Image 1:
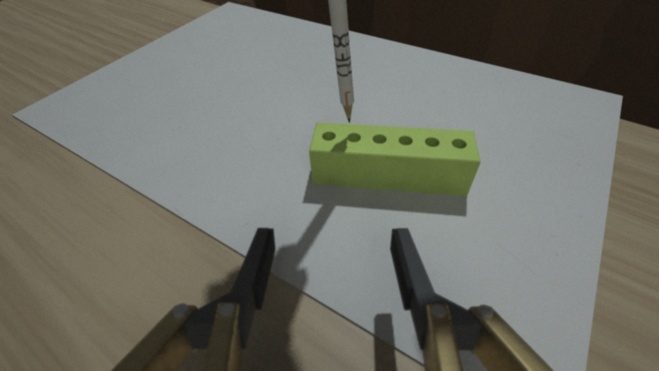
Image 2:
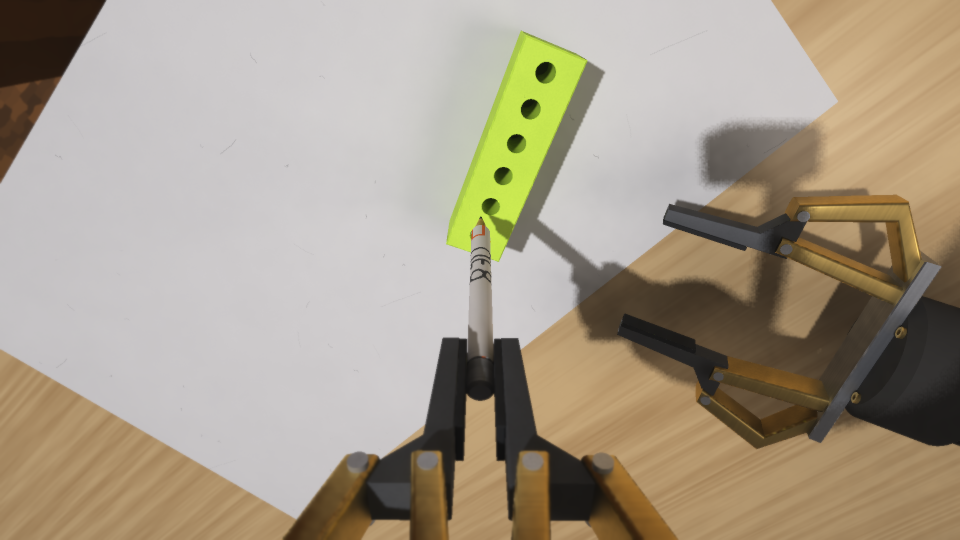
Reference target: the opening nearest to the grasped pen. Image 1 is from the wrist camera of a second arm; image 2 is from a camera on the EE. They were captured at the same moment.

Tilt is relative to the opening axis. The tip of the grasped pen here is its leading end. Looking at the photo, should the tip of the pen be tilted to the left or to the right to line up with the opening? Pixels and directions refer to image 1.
To the left.
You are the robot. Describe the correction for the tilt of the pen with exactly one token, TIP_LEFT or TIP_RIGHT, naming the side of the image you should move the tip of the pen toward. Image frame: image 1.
TIP_LEFT
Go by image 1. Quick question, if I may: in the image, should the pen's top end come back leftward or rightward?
It should come back 4° rightward.
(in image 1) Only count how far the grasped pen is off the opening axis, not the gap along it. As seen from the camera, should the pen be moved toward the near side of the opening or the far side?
near
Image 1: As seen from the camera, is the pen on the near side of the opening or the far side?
far
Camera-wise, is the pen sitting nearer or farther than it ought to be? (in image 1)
farther
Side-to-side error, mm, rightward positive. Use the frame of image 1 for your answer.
-2.9 mm
